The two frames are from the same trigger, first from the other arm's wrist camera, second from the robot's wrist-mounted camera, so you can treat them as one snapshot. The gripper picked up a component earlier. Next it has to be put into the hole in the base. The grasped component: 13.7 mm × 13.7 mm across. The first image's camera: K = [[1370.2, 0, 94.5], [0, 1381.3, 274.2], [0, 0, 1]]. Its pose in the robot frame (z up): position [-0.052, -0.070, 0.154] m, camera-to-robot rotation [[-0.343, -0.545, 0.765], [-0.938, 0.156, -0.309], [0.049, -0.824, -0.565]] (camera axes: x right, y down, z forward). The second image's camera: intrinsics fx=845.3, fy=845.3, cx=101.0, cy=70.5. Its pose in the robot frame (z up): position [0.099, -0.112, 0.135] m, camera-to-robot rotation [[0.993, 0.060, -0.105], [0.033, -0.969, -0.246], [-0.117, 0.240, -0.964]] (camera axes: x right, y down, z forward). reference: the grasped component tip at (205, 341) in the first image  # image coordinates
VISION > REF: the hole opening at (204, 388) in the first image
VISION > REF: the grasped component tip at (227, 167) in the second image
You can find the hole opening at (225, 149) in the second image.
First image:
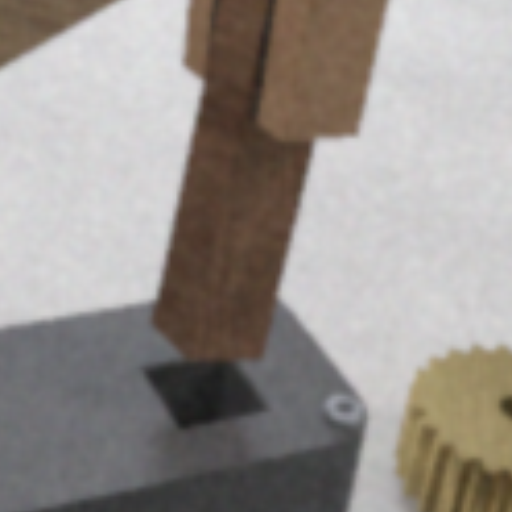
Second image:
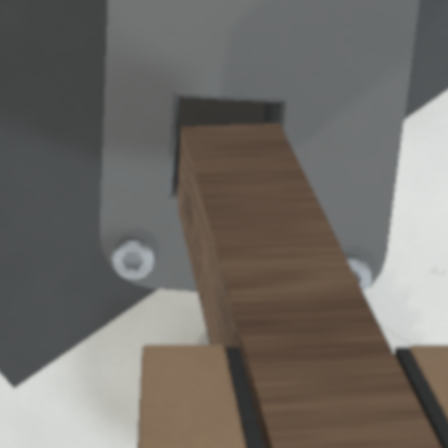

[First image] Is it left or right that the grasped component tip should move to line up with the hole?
right
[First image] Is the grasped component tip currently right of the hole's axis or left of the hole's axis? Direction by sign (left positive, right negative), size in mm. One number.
0.7
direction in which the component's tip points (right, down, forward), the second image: [-0.06, -0.45, 0.89]
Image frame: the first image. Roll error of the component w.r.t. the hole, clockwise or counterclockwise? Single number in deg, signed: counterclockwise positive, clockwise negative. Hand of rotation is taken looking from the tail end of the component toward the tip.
1.6
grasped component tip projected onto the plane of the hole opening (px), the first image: (200, 388)
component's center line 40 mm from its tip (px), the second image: (306, 390)
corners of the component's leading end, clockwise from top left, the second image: (181, 126), (280, 123), (271, 205), (177, 209)
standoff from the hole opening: 9.7 mm
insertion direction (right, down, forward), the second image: [0.12, -0.24, 0.96]
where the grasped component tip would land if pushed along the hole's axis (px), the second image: (226, 145)
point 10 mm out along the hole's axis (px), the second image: (227, 173)
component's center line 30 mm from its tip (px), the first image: (246, 163)
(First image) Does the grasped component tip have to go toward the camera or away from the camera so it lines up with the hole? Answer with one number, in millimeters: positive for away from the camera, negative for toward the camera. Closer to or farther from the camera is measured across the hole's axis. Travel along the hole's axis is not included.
0.3
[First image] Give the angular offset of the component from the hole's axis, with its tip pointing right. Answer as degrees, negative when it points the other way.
-5.8
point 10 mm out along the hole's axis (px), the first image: (210, 339)
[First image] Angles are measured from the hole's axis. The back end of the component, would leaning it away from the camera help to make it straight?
No
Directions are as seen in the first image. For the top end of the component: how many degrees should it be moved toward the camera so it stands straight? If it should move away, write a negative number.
+15.0°
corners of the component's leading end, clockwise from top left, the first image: (150, 323), (222, 324), (262, 360), (187, 360)
